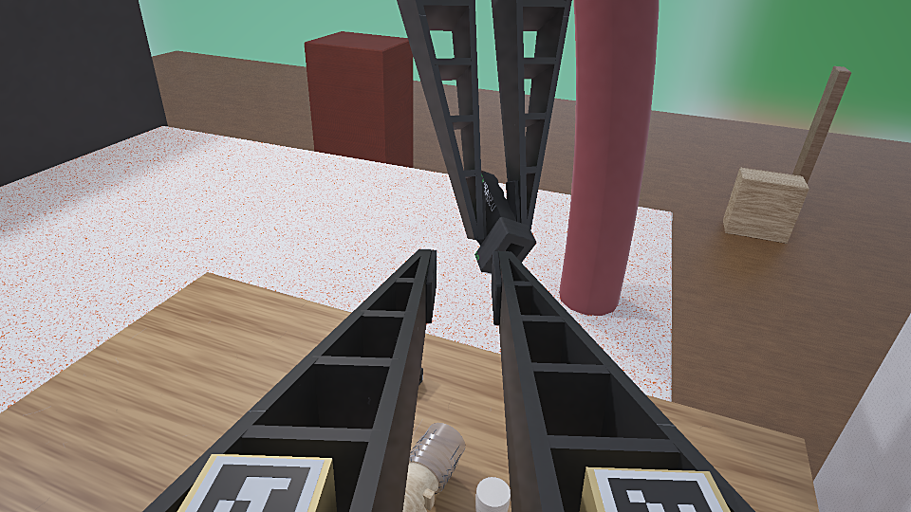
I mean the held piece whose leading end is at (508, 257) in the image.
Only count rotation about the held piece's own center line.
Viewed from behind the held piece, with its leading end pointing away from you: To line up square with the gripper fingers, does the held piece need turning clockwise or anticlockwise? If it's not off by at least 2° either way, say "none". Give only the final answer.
Clockwise
